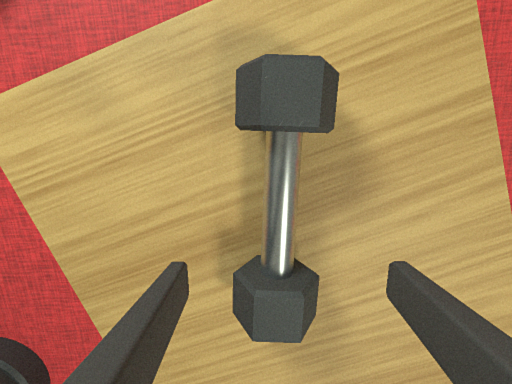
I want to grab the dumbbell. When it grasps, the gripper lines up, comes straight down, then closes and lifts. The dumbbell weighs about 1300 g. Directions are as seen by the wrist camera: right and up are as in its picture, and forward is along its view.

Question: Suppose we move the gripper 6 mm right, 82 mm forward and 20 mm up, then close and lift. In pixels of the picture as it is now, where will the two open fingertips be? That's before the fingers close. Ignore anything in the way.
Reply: (228, 208) and (334, 208)

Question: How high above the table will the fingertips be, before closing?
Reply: 34 mm

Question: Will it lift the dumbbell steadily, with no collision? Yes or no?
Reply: No
